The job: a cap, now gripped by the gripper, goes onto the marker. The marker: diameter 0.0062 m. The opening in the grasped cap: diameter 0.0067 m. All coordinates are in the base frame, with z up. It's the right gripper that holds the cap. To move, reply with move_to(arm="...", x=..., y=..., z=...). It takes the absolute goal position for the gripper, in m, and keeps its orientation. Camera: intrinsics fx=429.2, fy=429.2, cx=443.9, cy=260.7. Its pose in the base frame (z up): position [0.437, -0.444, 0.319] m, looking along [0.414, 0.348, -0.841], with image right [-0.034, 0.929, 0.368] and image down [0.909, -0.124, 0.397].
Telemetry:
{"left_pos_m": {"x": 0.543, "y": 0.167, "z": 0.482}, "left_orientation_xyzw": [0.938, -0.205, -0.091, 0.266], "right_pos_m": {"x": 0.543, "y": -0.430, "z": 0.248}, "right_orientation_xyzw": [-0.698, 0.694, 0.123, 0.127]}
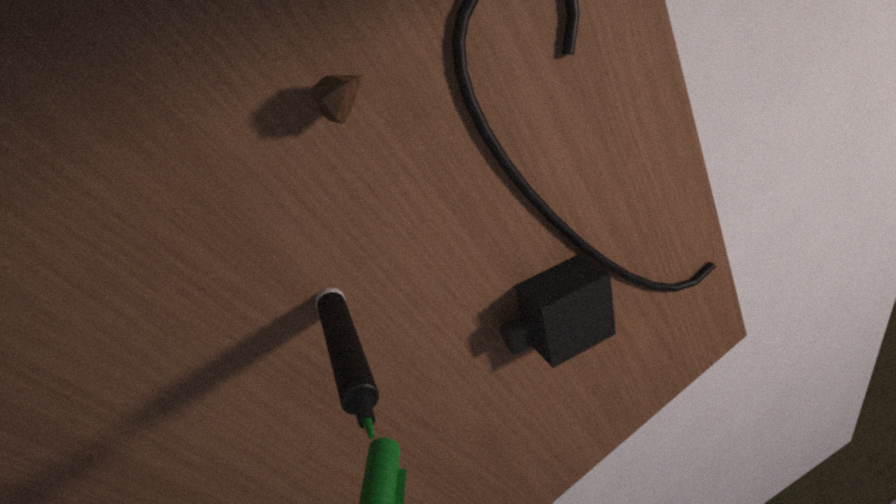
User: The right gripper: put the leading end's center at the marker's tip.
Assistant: move_to(arm="right", x=0.541, y=-0.433, z=0.244)
